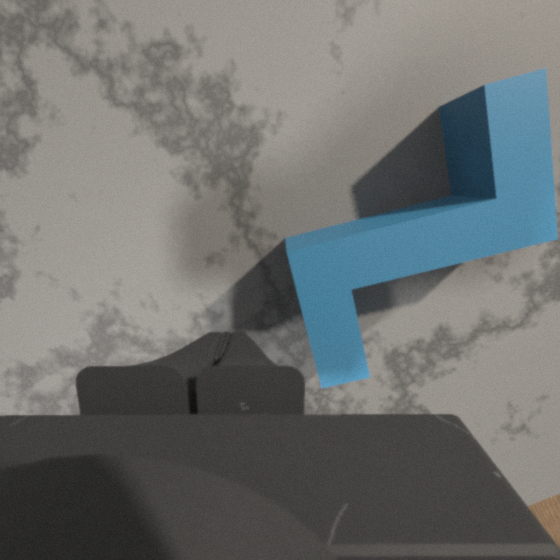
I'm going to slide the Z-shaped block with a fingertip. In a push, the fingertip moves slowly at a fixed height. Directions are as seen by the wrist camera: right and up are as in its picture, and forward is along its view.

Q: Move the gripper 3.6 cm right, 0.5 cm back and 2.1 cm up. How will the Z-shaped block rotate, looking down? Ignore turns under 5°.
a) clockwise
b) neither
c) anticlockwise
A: b
